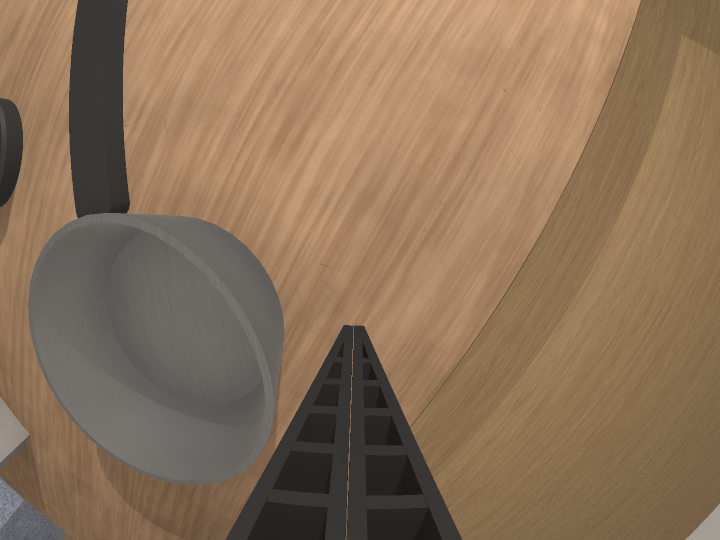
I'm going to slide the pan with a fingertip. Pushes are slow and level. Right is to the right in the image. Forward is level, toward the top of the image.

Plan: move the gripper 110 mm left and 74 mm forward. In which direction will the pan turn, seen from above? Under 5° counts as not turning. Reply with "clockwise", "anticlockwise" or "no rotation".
anticlockwise
